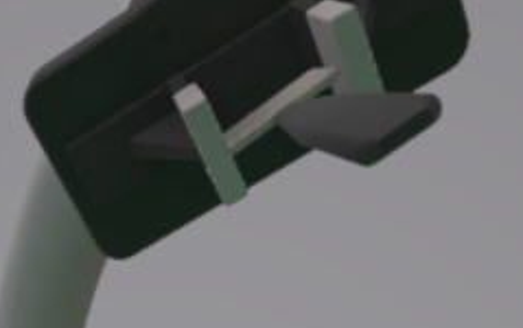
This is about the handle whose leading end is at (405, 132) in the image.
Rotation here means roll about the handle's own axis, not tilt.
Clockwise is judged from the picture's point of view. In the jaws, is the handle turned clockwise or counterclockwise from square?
Counterclockwise

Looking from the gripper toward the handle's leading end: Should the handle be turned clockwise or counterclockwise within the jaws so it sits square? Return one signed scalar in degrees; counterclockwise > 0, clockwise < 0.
5

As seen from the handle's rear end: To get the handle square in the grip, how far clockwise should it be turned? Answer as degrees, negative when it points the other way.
-5

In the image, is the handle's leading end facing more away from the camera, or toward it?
Toward
